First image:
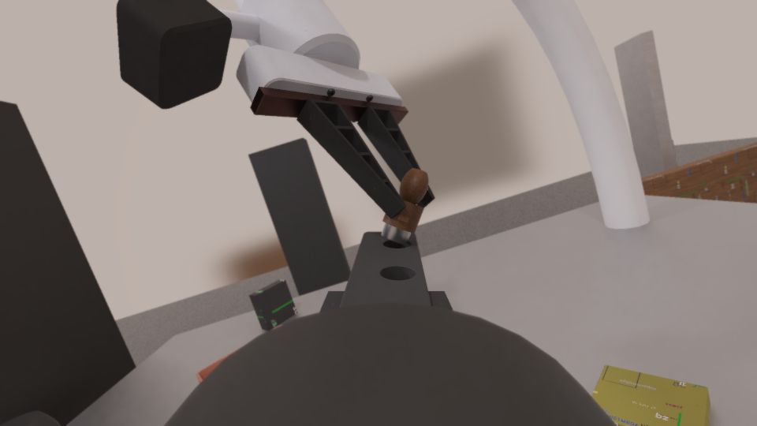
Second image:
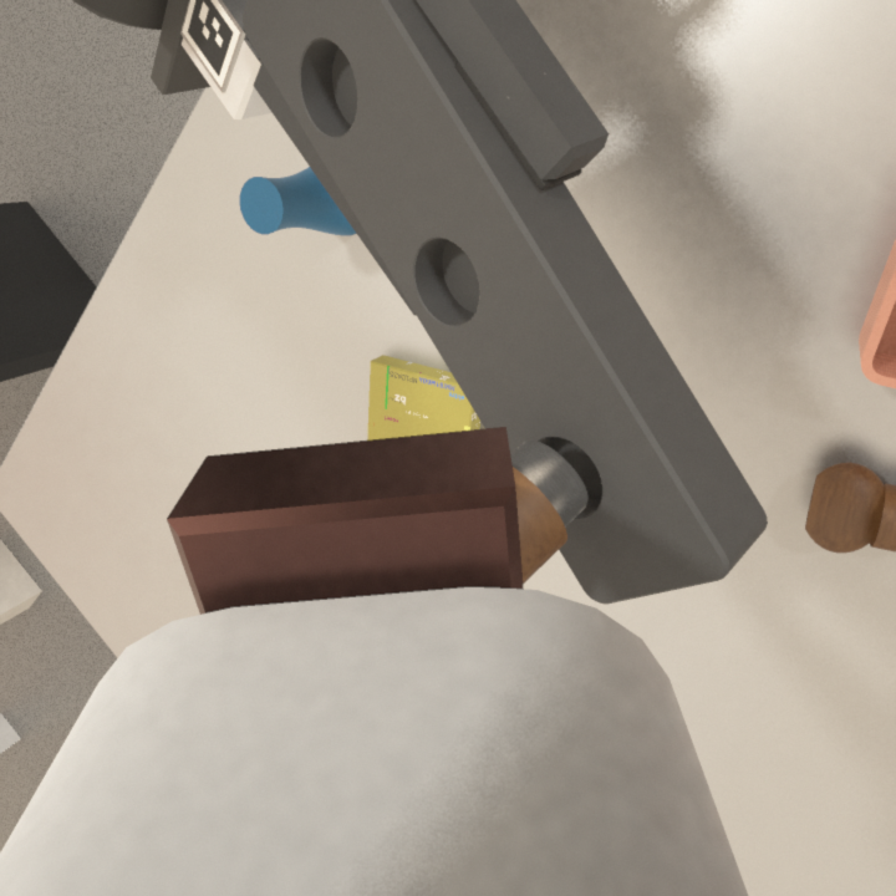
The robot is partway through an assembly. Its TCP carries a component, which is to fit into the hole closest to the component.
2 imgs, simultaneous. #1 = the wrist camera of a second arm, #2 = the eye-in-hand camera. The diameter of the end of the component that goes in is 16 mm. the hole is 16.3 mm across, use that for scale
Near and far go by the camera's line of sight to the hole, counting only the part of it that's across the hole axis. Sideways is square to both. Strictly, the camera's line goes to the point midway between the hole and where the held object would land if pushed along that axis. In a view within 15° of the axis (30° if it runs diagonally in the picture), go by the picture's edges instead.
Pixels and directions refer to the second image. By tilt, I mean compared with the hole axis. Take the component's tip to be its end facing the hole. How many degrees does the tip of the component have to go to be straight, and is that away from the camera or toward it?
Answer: 22°, away from the camera
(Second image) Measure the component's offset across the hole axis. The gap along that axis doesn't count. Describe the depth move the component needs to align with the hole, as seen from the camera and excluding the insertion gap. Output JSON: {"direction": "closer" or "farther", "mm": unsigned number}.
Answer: {"direction": "farther", "mm": 2}
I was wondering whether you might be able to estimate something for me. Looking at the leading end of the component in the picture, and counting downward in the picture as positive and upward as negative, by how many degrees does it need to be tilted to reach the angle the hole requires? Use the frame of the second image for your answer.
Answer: +6°
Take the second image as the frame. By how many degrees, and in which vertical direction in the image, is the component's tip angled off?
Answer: 6° up
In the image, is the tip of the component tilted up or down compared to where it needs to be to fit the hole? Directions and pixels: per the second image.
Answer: up
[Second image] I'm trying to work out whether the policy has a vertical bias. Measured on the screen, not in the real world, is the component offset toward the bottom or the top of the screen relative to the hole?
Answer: Top
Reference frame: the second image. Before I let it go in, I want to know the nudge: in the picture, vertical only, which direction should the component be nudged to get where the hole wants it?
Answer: Down
